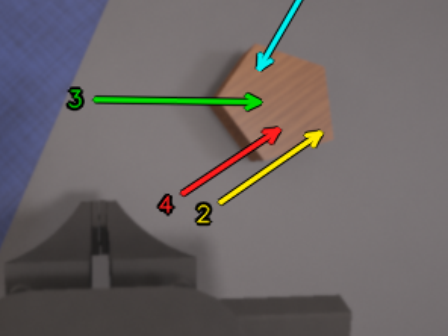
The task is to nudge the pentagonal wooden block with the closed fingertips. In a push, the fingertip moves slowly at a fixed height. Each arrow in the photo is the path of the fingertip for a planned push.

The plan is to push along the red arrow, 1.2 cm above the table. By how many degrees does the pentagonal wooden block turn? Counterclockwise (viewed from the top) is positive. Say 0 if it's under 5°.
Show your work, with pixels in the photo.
The push goes from (183, 193) to (277, 130).
In the photo, it goes mostly right.
The center of mass is at (271, 103).
The push's line passes below the center of mass.
Pushing right, below the center of mass, turns it counterclockwise.
Answer: 26
